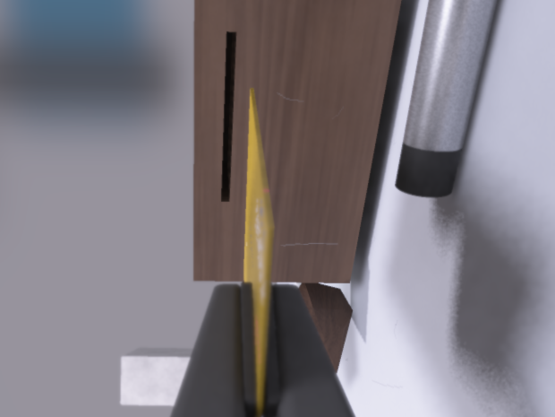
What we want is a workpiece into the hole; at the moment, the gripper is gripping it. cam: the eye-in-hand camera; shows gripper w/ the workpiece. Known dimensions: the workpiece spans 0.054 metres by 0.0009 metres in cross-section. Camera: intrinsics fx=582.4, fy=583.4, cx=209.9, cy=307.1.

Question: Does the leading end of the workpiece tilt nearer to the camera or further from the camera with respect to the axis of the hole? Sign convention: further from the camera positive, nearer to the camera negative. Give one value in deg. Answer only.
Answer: 2
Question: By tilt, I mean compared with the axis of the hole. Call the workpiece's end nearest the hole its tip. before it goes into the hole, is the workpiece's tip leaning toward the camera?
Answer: no
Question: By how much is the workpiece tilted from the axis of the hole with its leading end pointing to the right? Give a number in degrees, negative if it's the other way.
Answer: 1
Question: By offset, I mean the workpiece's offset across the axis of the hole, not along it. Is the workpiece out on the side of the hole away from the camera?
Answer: Yes
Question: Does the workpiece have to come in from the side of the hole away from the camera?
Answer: Yes
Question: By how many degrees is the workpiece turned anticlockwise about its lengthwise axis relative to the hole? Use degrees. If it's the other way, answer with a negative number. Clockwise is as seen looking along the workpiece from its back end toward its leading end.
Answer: 1
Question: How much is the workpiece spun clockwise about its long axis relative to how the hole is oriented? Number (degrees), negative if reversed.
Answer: -1
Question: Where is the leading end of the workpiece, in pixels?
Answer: (248, 186)
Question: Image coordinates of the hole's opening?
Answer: (228, 123)
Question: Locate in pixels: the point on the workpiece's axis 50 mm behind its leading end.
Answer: (254, 272)
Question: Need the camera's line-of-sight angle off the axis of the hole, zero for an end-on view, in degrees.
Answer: 17°
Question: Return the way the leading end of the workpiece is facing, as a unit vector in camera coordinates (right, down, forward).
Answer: [0.03, -0.54, 0.84]
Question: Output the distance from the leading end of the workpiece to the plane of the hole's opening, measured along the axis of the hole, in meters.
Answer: 0.039 m
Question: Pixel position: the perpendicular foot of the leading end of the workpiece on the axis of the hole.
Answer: (231, 166)
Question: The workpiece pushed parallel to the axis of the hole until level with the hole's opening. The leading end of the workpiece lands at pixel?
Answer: (242, 141)
